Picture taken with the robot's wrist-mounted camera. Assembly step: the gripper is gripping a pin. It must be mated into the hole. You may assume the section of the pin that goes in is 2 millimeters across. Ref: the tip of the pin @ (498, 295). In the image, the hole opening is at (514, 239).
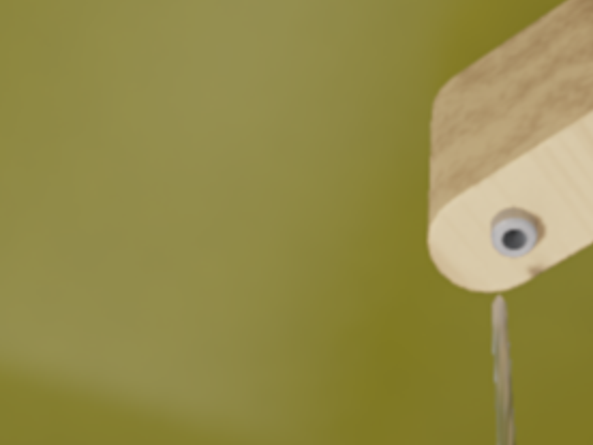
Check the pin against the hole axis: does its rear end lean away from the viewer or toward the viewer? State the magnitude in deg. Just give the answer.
6° toward

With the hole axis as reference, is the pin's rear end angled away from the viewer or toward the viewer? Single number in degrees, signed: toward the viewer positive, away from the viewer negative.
6

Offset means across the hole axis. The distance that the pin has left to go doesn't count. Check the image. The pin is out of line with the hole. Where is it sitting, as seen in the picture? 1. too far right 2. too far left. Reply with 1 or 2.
2

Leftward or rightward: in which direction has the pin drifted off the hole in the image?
Leftward

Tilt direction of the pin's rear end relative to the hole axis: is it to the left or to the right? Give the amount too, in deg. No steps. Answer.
1° left

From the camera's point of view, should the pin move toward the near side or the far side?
Toward the near side.

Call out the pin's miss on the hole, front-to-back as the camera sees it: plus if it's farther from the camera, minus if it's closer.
+5.0 mm

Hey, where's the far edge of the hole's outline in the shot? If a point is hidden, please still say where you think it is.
(515, 250)

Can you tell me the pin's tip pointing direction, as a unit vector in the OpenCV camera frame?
[-0.04, -0.49, 0.87]

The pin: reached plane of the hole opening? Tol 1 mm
no

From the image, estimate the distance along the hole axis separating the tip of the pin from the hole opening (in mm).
6.7

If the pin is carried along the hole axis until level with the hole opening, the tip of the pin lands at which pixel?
(496, 269)

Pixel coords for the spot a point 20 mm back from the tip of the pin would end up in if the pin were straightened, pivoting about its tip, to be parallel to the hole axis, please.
(505, 387)

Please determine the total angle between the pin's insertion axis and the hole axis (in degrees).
6
